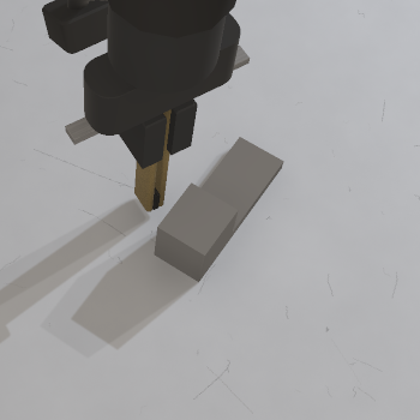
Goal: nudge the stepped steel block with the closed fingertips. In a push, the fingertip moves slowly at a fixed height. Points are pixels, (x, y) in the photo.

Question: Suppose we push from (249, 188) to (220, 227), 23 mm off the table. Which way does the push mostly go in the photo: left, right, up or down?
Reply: down

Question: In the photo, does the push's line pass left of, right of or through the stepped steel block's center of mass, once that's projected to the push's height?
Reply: Right of it

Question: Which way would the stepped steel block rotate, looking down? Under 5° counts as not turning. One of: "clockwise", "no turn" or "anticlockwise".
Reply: clockwise
